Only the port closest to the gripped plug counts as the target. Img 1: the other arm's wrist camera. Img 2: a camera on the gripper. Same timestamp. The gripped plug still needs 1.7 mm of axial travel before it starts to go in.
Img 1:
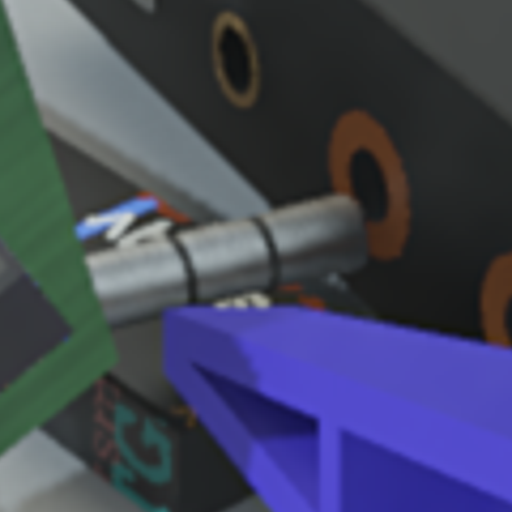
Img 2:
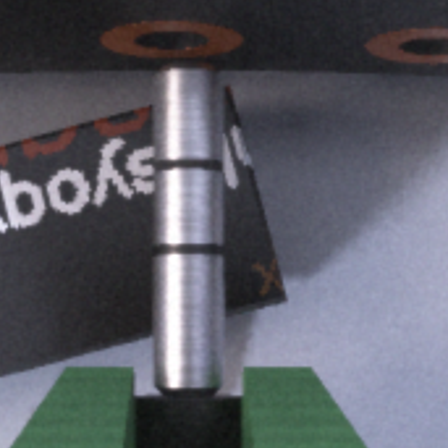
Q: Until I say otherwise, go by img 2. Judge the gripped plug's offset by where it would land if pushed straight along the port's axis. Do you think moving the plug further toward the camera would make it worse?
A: No
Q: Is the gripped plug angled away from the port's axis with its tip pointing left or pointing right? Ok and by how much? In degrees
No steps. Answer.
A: 0 deg
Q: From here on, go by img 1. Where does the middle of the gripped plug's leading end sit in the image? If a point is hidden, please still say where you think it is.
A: x=358, y=229
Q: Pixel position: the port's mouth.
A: x=369, y=185
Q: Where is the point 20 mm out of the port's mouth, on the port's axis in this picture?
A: x=153, y=236
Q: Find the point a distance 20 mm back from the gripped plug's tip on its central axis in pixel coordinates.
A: x=141, y=282
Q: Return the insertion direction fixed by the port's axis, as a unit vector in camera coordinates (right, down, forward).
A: [0.94, -0.20, 0.27]
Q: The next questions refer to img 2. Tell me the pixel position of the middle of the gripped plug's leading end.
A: x=188, y=66
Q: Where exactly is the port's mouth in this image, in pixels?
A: x=171, y=40
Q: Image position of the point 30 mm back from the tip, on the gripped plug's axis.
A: x=188, y=396
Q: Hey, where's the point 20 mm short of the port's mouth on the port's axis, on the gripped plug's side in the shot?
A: x=171, y=263
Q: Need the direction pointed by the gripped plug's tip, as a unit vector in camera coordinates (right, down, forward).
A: [0.00, -1.00, -0.08]
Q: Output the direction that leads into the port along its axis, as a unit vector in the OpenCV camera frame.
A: [0.00, -1.00, -0.08]
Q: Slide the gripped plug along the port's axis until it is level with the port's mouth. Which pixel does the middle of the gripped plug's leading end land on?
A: x=188, y=49
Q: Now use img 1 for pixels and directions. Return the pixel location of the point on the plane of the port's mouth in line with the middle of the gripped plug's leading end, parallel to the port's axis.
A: x=376, y=225
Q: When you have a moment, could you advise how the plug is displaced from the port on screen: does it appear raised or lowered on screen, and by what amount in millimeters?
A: Lowered, 3.4 mm
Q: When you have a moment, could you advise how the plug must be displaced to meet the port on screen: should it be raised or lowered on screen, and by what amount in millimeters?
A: Raised, 3.4 mm
